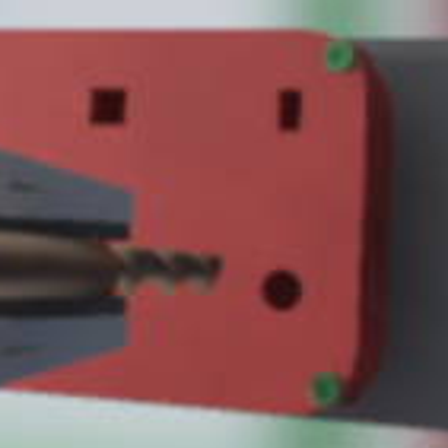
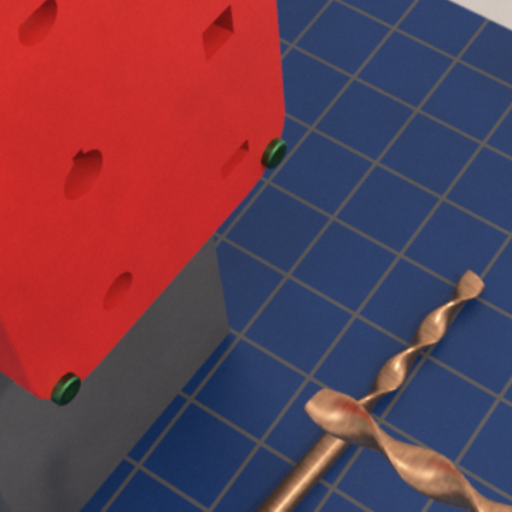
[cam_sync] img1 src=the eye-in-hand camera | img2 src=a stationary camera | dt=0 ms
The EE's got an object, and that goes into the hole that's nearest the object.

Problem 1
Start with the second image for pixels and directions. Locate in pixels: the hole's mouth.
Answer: (117, 291)
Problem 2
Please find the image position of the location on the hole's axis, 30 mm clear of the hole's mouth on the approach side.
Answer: (257, 382)
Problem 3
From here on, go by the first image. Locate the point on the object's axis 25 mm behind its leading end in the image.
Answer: (158, 271)
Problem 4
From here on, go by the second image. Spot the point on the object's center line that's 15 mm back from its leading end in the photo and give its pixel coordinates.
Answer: (392, 448)
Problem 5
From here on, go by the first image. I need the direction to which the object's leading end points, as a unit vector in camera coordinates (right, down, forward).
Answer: [0.34, 0.13, 0.93]
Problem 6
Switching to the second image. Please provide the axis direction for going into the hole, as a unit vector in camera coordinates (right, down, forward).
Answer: [-0.81, -0.49, 0.33]
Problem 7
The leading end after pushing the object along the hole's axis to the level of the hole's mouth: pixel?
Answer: (124, 276)
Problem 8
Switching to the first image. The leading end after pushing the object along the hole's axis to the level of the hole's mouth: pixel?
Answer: (271, 277)
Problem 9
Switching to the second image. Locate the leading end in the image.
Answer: (315, 399)
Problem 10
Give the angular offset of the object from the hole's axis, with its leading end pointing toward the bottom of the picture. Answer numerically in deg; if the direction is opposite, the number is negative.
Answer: 0
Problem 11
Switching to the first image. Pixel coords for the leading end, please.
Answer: (208, 274)
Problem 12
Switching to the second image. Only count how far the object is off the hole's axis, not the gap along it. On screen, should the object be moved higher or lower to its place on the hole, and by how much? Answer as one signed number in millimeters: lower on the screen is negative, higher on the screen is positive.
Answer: -2.8 mm
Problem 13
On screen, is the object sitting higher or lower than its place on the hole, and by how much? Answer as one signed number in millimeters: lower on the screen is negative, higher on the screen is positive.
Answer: +2.8 mm
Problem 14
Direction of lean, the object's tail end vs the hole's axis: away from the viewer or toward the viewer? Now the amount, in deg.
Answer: 0°
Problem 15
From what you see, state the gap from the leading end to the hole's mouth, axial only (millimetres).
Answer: 40.3 mm
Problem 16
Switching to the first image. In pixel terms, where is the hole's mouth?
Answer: (281, 290)
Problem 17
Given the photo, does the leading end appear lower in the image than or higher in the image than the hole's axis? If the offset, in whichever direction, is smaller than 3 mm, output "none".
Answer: none
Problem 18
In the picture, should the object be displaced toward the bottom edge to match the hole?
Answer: Yes
